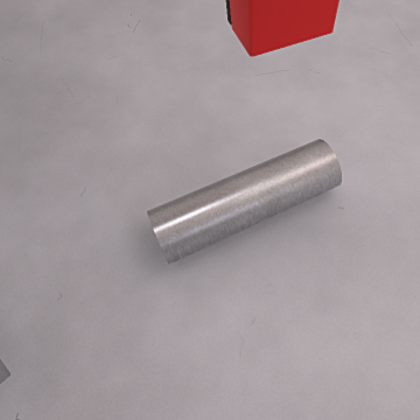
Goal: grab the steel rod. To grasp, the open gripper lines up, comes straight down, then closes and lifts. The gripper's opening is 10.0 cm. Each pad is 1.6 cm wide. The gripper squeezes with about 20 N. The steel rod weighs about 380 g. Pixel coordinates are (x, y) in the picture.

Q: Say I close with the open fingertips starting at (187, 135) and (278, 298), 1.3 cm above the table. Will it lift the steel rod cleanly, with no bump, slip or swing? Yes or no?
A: Yes
